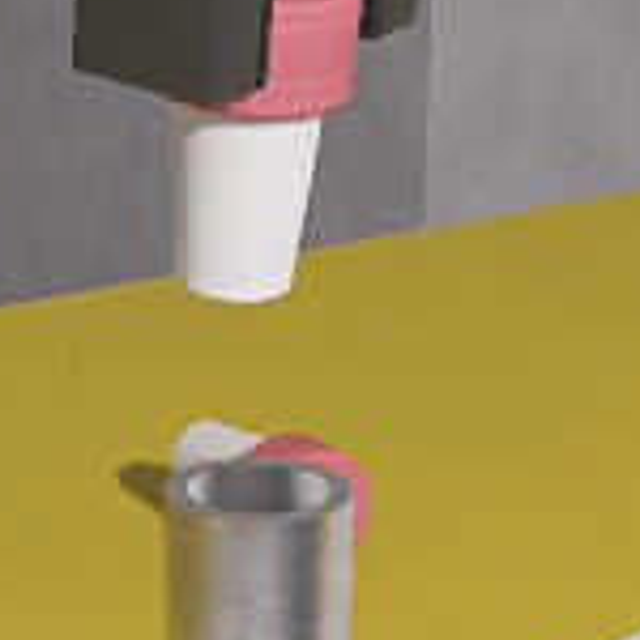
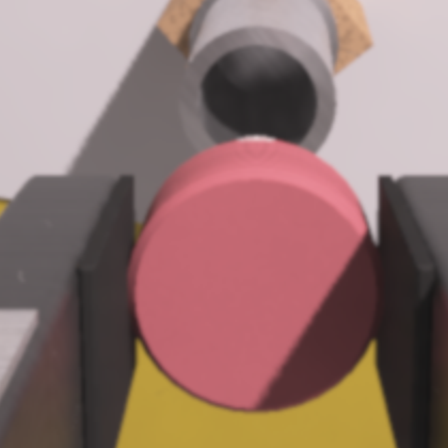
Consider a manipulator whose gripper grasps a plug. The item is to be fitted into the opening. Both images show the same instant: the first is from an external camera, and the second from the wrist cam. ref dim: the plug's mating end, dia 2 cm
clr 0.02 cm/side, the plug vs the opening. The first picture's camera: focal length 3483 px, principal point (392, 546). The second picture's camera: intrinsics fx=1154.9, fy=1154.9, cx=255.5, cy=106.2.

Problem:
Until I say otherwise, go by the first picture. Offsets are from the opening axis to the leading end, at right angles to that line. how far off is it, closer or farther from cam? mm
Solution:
farther, 1.8 mm

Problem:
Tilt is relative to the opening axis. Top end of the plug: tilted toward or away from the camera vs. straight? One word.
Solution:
toward

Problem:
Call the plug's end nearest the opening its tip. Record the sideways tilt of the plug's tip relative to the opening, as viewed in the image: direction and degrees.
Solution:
Left, 3°

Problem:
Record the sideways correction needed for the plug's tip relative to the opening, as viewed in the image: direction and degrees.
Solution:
Right, 3°

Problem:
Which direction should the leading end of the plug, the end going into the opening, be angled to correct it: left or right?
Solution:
right

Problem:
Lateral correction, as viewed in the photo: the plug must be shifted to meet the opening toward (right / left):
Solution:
Right

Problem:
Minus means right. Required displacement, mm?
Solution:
-4.2 mm
